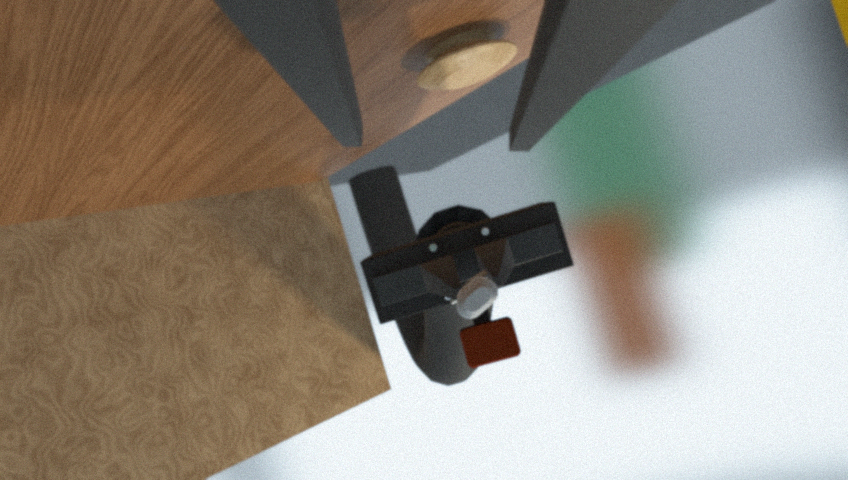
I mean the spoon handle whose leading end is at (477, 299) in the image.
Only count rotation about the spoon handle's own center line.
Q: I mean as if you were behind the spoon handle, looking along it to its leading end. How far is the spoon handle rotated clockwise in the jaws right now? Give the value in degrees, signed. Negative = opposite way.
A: 23
